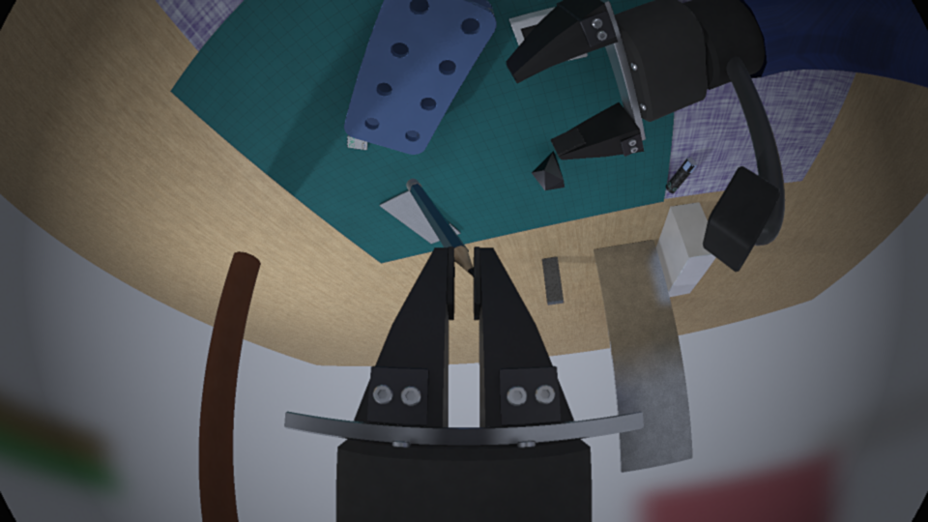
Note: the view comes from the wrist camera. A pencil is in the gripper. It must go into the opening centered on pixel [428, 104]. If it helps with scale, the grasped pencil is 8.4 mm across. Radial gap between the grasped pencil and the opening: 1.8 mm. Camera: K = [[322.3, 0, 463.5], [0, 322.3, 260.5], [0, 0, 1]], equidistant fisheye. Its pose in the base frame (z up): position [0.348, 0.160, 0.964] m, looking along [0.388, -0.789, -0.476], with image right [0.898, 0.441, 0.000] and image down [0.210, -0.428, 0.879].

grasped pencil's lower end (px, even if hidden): (412, 184)
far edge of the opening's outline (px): (427, 110)
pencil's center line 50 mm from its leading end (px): (431, 213)
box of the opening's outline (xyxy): [420, 97, 436, 110]
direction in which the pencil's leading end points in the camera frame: [-0.34, -0.51, 0.79]
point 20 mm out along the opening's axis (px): (426, 119)
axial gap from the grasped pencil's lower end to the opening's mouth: 67.0 mm
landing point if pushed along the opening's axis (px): (421, 122)
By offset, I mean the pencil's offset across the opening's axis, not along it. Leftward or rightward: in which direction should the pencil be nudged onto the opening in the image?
Rightward
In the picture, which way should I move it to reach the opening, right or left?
right
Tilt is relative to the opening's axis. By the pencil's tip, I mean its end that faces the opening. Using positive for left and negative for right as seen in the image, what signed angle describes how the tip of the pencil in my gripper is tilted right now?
14°
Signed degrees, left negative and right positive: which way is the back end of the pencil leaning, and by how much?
+14°
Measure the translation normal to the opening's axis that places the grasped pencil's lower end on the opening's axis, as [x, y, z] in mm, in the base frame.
[-1.5, 18.7, 0.0]
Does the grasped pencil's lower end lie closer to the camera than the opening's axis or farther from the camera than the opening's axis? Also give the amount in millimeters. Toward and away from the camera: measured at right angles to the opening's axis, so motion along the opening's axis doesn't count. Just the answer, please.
farther, 18.5 mm
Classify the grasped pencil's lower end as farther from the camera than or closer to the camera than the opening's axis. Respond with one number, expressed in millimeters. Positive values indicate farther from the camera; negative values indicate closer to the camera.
+18.5
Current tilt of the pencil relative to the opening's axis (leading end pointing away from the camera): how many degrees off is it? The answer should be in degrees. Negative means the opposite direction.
+32
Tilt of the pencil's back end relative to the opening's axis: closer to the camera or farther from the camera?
closer
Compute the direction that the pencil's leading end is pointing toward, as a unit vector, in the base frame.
[-0.10, -0.56, -0.82]
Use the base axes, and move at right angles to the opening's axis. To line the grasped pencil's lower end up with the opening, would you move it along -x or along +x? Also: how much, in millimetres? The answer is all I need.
-x, 1.5 mm
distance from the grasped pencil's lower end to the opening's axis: 18.8 mm
